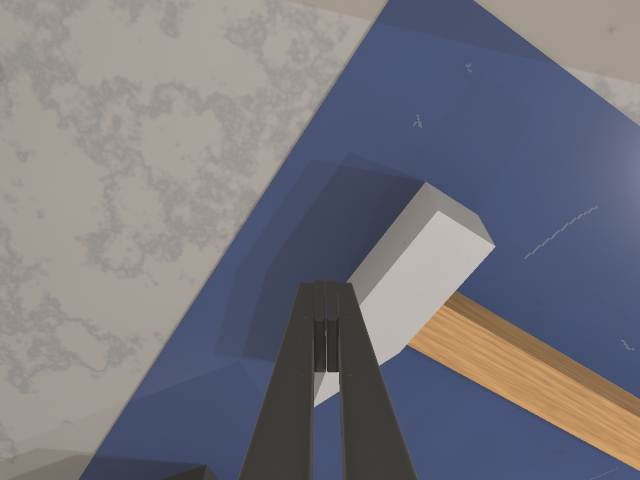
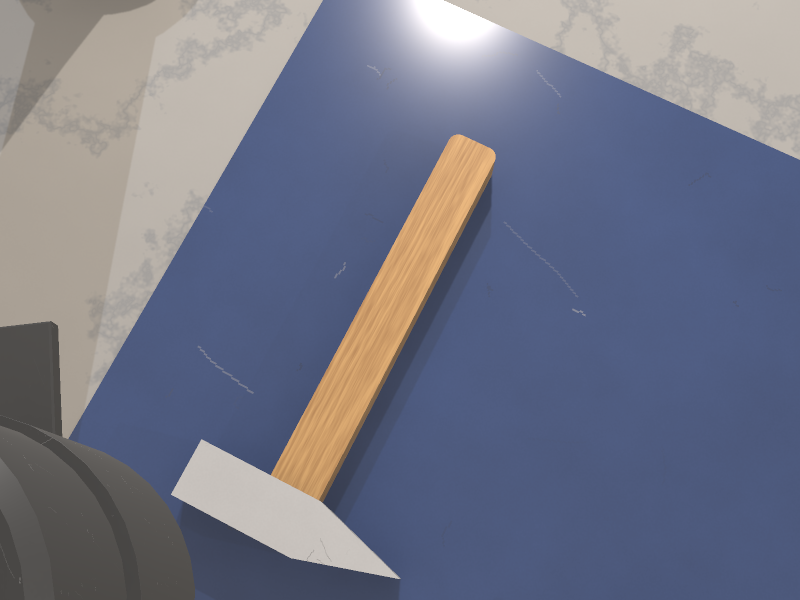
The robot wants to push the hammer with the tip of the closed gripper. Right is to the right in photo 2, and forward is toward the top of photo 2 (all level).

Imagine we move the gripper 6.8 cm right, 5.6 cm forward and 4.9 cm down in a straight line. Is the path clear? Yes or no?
Yes
